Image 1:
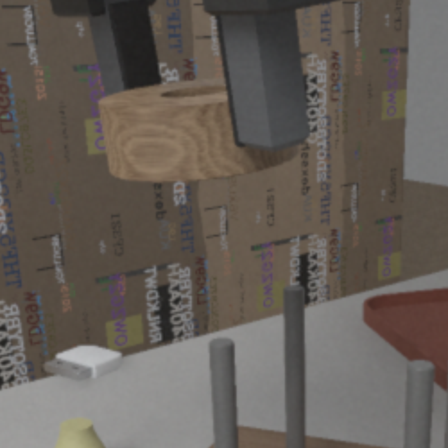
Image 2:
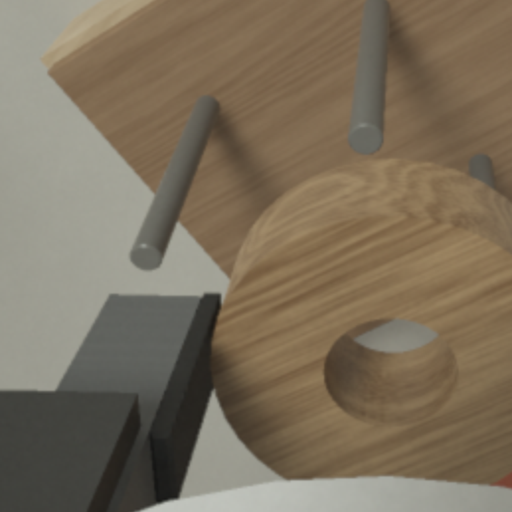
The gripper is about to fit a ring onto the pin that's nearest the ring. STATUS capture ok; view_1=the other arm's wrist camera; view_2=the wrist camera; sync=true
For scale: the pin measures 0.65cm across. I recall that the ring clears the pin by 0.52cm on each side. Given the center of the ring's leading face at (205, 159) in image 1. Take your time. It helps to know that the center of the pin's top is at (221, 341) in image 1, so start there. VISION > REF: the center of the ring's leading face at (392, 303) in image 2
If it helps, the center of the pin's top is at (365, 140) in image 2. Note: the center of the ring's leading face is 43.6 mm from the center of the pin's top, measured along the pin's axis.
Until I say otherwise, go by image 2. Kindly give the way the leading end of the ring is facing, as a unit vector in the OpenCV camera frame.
[0.01, -0.43, 0.90]

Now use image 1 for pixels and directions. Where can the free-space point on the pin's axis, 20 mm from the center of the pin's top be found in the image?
(217, 263)

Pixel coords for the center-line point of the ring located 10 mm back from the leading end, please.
(199, 116)

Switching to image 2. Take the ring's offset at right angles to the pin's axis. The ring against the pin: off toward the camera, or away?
away

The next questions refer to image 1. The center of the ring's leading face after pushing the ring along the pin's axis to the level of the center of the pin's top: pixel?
(214, 334)

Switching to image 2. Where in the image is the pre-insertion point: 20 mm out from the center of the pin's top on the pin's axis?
(360, 201)

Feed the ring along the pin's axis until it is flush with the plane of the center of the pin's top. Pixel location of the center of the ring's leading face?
(396, 147)

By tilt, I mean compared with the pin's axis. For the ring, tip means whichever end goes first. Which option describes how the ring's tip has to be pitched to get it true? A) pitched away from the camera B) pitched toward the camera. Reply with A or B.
B

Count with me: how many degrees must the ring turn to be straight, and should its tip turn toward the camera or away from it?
5 degrees, toward the camera.

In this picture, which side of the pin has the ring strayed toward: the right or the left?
It has strayed toward the right.

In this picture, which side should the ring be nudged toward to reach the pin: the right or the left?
It should be nudged toward the left.

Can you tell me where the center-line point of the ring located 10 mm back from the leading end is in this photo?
(391, 347)

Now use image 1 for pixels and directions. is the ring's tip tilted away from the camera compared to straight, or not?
yes

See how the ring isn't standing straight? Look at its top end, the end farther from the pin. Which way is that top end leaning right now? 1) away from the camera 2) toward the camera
2
